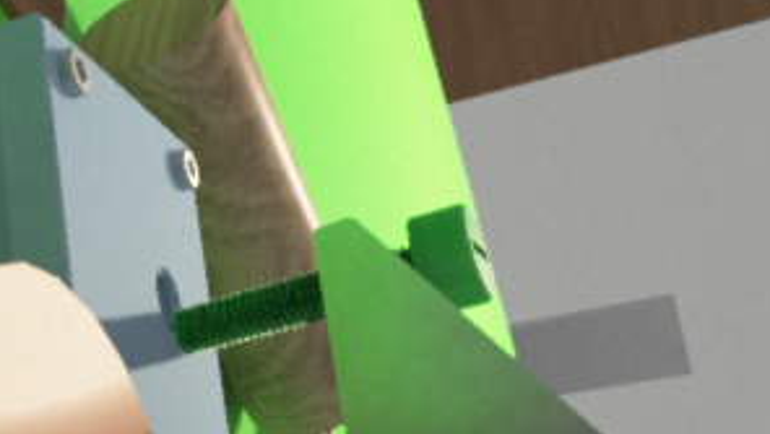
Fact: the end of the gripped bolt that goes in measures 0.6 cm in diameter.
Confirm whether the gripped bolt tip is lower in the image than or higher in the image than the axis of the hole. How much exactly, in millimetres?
Lower, 4.2 mm
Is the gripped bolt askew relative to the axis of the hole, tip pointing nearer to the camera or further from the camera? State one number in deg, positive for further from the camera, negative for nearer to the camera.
2.4
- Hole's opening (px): [169, 299]
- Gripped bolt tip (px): [182, 332]
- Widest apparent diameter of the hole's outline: 55 px
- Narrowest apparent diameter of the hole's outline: 17 px
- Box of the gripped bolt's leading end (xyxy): [171, 309, 192, 355]
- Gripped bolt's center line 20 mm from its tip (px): [344, 288]
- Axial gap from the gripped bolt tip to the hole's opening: 0.3 mm
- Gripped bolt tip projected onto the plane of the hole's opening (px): [179, 333]
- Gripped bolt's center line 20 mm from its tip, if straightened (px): [348, 298]
